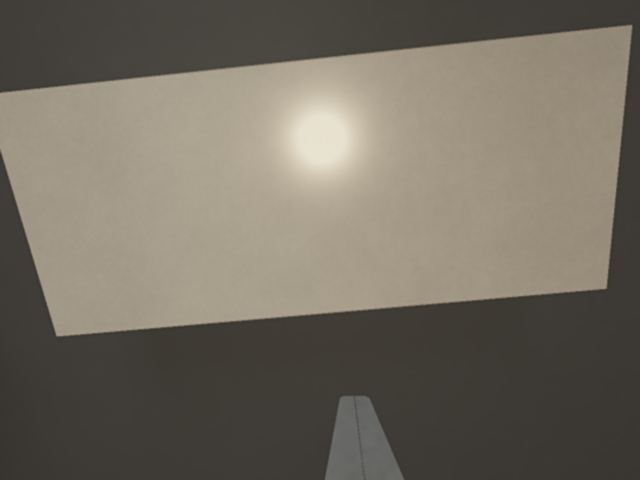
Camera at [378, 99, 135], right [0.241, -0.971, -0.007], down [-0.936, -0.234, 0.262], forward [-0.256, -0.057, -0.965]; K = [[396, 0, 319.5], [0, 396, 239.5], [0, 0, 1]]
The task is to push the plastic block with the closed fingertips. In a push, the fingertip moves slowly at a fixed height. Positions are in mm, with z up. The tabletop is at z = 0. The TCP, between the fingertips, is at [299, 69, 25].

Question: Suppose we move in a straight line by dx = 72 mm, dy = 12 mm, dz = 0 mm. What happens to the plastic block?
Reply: It slides, and turns counterclockwise by about 20° (seen from above).
